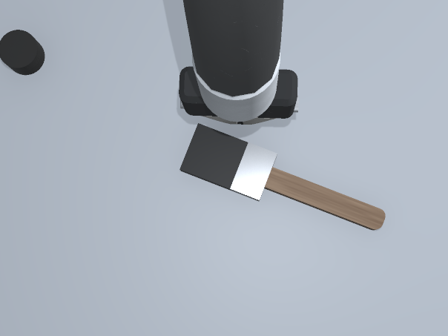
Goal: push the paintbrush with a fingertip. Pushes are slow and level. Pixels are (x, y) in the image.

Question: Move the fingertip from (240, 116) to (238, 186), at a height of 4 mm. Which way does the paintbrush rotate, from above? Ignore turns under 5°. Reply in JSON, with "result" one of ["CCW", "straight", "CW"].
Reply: {"result": "CCW"}
